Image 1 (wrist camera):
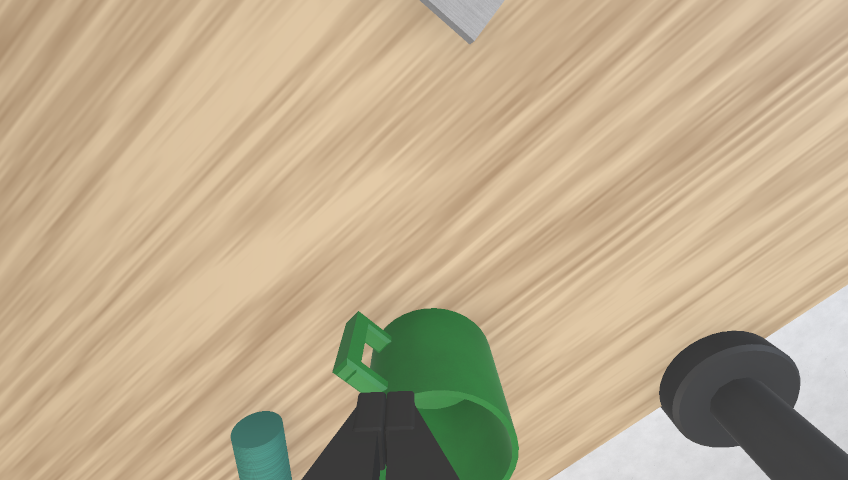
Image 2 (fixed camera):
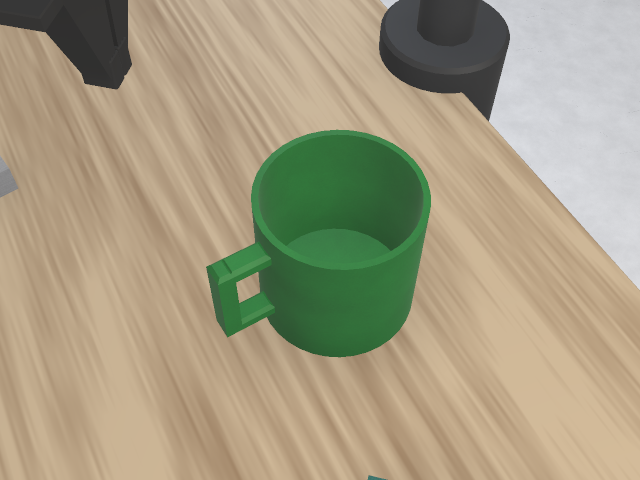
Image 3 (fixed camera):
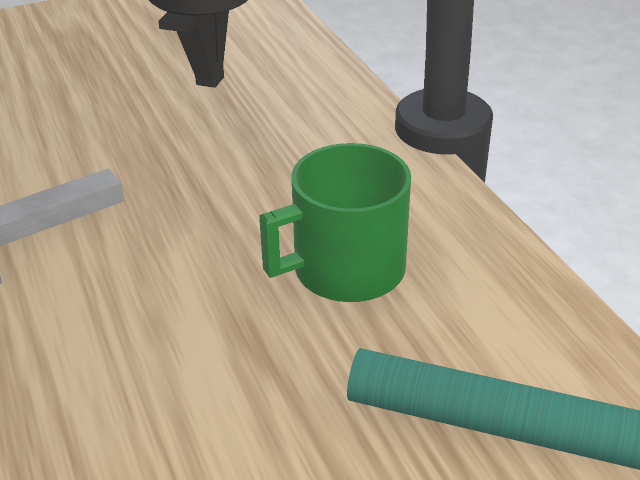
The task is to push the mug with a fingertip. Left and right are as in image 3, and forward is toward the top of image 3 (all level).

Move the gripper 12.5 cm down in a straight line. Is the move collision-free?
Yes.
